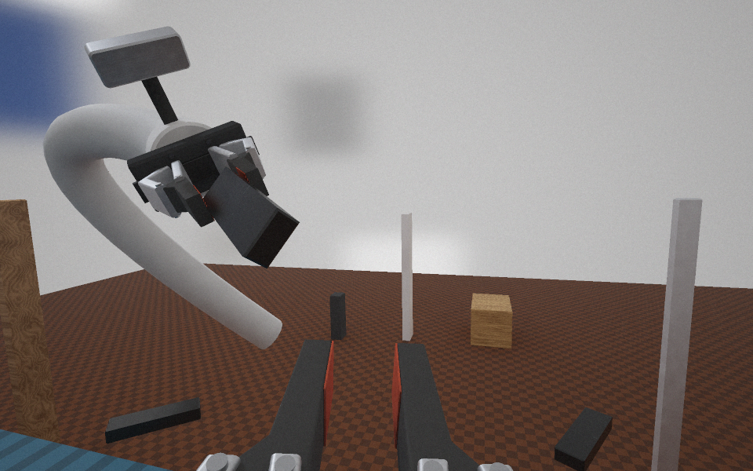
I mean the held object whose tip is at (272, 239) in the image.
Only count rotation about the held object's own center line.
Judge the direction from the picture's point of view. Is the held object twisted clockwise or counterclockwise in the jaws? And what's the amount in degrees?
31 deg counterclockwise
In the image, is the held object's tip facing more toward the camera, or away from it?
Toward
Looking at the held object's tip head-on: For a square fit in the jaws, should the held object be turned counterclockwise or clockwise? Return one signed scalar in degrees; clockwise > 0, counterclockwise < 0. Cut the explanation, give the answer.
31
